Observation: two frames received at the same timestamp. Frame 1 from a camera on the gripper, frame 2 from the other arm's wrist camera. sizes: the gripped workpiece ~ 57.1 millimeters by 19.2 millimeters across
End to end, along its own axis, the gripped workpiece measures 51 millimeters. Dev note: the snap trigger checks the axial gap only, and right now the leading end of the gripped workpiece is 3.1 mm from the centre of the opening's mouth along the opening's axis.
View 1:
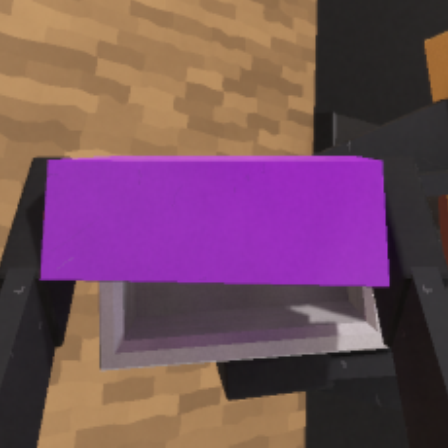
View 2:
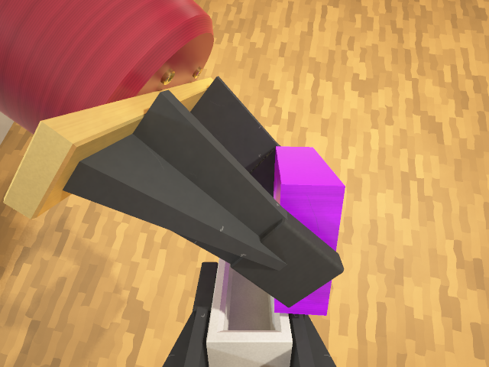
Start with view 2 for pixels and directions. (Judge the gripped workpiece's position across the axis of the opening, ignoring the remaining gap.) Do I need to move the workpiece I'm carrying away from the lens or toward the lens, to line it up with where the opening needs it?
I need to move it toward the lens.
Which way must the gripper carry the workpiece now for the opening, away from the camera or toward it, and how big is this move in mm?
Toward the camera, 2.4 mm.
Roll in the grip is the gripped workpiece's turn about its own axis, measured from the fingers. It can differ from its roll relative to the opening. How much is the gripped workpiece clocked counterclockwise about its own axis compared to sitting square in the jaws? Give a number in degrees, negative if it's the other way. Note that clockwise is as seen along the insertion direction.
0.0
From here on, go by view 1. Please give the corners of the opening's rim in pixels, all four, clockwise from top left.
(120, 251), (357, 233), (368, 324), (122, 343)
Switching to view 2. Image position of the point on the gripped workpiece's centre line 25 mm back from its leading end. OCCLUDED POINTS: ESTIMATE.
(296, 218)
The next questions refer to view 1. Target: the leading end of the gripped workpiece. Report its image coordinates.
(236, 196)
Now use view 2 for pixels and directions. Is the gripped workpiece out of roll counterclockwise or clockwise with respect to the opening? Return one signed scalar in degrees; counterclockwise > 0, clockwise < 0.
-4.0
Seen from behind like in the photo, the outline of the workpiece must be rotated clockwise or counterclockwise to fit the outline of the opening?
counterclockwise
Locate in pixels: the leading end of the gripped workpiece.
(293, 264)
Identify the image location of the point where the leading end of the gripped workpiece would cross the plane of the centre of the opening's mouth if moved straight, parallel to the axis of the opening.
(292, 269)
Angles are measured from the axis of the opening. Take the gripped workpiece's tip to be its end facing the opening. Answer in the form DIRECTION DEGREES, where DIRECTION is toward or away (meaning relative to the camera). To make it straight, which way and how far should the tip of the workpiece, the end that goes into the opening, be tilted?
away 5.9
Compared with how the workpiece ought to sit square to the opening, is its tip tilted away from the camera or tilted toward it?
Toward it
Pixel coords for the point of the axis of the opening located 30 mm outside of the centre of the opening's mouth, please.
(249, 217)
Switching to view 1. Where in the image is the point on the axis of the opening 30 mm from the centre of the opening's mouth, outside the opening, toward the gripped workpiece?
(247, 320)
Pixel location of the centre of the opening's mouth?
(242, 287)
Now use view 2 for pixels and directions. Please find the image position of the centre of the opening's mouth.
(249, 269)
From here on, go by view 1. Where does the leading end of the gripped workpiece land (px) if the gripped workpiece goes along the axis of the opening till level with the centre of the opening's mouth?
(236, 195)
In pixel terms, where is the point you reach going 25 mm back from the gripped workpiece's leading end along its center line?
(226, 206)
